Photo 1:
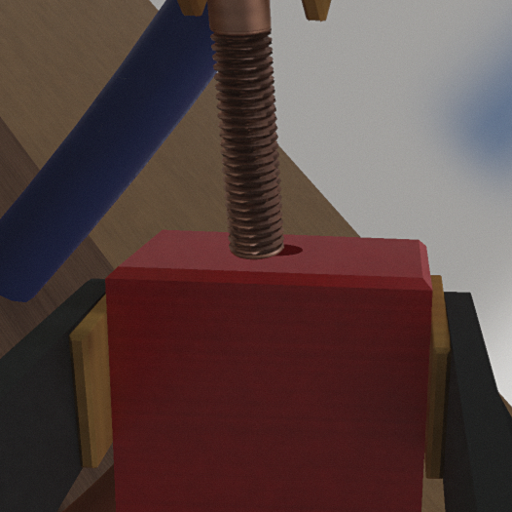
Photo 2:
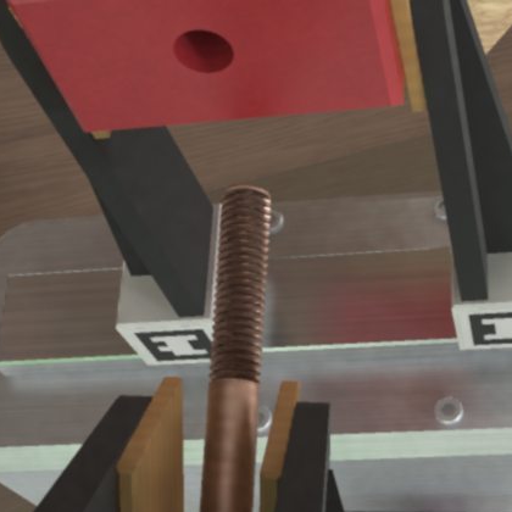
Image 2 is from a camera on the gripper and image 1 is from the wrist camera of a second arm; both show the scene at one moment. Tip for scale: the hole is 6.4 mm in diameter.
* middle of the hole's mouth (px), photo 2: (203, 51)
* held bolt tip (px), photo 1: (257, 248)

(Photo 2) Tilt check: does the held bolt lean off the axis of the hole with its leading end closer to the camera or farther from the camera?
closer

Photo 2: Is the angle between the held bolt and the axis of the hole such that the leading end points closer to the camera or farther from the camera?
closer

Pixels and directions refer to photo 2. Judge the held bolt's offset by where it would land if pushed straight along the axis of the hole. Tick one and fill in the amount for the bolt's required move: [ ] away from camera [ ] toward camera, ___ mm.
Toward camera, 17.7 mm

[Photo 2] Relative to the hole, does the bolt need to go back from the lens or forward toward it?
Forward toward the lens, 17.7 mm.
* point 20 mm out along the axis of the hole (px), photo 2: (182, 206)
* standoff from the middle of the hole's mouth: 4.7 mm
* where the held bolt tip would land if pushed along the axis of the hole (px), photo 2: (249, 162)
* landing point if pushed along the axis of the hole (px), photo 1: (257, 290)
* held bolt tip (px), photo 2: (246, 194)

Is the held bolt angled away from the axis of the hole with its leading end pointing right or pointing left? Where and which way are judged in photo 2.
left

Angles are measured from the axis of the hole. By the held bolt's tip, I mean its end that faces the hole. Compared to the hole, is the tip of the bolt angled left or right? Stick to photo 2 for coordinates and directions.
Left.
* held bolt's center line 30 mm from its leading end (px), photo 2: (230, 443)
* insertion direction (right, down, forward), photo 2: [0.03, -0.88, 0.48]
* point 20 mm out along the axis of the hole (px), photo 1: (278, 93)
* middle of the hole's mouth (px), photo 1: (278, 249)
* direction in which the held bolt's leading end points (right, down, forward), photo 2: [0.03, -0.96, 0.28]
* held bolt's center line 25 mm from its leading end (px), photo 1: (239, 10)

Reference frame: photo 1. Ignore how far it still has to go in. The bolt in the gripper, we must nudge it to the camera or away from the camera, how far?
Away from the camera, 18.7 mm.

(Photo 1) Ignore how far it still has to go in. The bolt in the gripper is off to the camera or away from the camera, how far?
To the camera, 18.7 mm.

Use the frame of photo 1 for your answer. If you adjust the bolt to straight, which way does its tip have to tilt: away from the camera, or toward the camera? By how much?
Toward the camera, 12 degrees

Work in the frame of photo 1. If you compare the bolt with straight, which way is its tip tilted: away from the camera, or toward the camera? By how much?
Away from the camera, 12 degrees
